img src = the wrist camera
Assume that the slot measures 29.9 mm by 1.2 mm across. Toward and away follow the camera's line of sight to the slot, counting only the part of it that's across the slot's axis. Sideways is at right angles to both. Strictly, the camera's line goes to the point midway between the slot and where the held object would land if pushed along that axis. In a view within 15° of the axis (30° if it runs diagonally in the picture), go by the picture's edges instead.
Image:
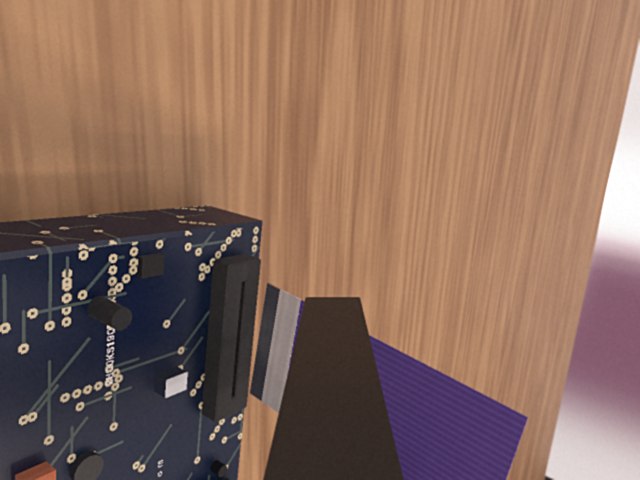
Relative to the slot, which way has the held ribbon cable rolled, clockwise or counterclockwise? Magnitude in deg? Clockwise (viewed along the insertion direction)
Counterclockwise, 3 degrees
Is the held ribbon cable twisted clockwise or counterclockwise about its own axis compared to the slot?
Counterclockwise
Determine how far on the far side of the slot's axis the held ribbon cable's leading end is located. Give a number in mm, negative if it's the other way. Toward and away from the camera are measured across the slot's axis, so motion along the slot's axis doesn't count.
-1.5
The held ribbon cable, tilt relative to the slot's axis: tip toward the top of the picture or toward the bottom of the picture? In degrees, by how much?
Up, 6 degrees
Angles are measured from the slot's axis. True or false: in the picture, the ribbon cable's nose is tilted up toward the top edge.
True
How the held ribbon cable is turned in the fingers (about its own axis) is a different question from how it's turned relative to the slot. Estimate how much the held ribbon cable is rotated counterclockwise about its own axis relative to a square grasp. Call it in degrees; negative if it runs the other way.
-10
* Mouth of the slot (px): (238, 341)
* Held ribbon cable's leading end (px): (258, 339)
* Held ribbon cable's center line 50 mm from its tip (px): (452, 457)
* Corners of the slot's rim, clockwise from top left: (242, 282), (246, 281), (235, 396), (232, 398)
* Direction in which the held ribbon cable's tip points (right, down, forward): [-0.77, -0.33, 0.55]
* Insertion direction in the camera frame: [-0.80, -0.23, 0.56]
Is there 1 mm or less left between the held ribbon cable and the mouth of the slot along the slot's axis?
No
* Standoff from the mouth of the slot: 6.3 mm
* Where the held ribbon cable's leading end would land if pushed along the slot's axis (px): (239, 331)
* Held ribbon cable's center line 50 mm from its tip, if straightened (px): (461, 429)
